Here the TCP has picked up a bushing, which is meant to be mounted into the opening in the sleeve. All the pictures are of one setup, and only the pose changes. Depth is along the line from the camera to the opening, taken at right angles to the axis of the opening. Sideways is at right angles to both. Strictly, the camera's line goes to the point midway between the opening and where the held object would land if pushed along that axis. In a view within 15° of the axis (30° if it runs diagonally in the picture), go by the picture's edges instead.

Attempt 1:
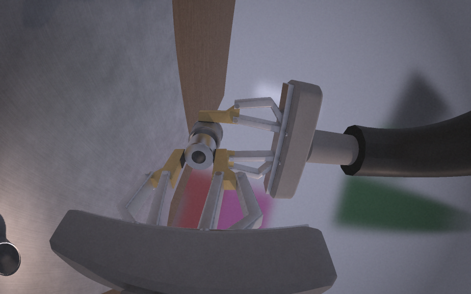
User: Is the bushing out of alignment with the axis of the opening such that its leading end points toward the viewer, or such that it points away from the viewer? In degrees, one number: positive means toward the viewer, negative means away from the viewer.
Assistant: 0
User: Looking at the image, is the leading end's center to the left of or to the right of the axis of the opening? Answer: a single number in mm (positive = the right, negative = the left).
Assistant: 0.0
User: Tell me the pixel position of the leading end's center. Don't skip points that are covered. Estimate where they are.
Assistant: (202, 146)
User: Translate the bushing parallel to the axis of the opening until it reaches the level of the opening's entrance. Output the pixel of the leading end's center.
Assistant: (203, 141)

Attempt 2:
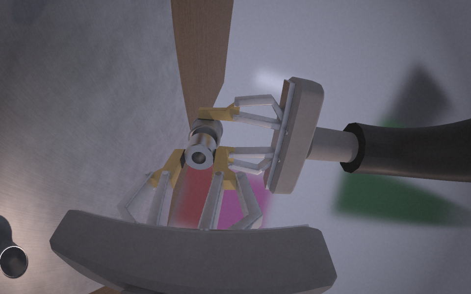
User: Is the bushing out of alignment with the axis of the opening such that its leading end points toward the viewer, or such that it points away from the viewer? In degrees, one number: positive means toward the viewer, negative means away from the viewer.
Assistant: 0
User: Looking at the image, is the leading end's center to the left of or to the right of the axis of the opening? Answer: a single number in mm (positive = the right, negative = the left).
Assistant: 0.0
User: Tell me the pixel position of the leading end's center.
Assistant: (202, 145)
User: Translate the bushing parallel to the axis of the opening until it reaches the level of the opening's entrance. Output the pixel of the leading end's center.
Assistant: (203, 140)

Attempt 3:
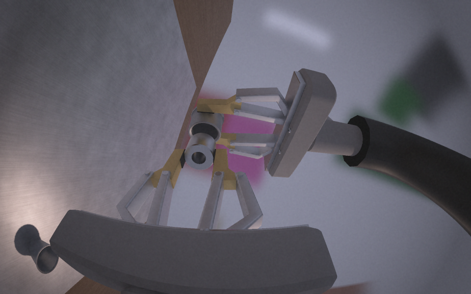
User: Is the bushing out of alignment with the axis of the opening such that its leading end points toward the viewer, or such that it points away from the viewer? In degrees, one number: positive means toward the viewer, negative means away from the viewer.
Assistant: -20
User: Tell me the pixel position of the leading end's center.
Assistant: (202, 145)
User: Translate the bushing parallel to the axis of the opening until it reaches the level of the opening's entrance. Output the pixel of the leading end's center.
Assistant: (204, 135)

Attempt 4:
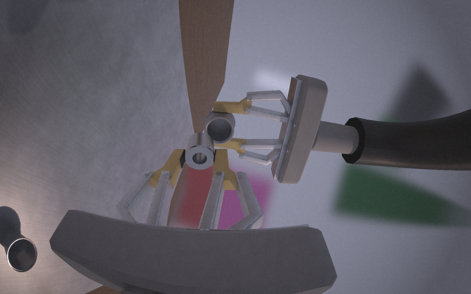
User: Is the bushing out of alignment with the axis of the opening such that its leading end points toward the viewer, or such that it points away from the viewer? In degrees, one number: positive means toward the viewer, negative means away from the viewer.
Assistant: 2
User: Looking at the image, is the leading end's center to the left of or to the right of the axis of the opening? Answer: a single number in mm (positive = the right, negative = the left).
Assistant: -15.4
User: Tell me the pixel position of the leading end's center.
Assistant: (200, 144)
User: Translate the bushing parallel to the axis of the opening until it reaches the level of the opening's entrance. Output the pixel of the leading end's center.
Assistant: (204, 131)
